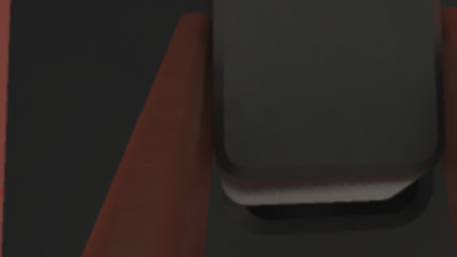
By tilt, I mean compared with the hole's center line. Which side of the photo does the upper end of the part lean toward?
The right.
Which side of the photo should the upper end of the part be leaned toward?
The left.
